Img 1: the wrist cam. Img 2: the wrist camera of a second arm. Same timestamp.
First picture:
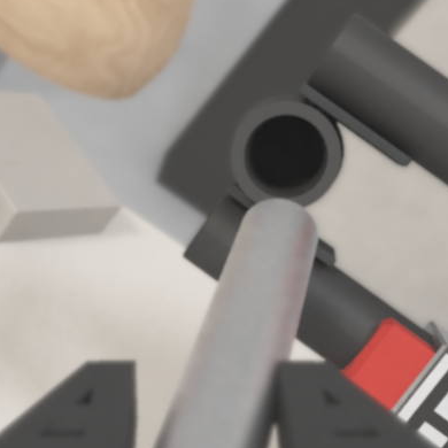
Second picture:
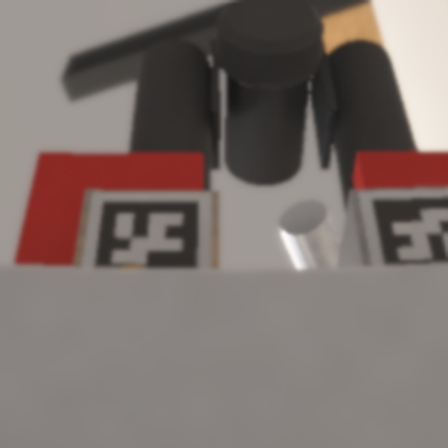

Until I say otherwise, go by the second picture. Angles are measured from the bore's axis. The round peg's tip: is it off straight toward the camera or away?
Away, by 3.9°.

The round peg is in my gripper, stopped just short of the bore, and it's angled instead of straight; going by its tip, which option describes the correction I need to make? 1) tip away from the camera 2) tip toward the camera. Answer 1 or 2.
2

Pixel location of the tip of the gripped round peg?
[302, 217]

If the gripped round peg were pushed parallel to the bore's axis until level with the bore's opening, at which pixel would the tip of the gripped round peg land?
[307, 176]

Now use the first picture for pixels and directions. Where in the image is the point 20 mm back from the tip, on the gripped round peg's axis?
[250, 326]

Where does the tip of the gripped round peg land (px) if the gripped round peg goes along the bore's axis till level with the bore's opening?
[280, 224]

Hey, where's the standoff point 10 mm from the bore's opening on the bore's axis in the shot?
[284, 159]

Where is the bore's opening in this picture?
[285, 156]

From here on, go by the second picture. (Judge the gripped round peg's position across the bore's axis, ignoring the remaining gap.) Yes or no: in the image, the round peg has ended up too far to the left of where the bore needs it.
No

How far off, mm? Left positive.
-8.0 mm

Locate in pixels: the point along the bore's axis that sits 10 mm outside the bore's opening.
[261, 198]

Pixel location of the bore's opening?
[263, 159]

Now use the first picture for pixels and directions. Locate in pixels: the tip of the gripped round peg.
[279, 233]

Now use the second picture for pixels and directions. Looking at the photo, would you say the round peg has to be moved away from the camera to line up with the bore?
Yes

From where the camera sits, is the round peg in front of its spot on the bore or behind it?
in front

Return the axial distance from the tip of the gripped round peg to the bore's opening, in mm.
10.4

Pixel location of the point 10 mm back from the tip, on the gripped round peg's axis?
[318, 254]
